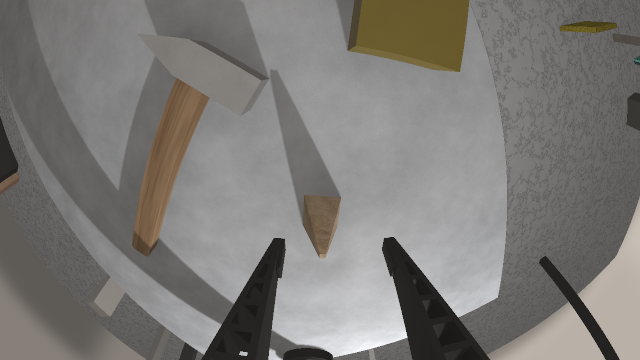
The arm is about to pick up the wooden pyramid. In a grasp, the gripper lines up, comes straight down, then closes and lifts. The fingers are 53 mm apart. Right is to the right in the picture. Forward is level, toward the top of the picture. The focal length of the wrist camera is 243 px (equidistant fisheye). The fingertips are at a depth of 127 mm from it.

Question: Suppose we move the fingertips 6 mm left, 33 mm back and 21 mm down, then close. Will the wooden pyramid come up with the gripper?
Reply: No.

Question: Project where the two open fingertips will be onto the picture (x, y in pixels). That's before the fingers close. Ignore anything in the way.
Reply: (284, 259) and (360, 259)

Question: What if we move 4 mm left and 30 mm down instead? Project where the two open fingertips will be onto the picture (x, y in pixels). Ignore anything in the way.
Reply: (284, 213) and (367, 213)

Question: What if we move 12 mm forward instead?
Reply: (283, 225) and (386, 225)

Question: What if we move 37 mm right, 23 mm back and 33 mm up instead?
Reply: (358, 318) and (451, 306)

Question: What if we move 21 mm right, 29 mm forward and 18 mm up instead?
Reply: (326, 220) and (443, 217)
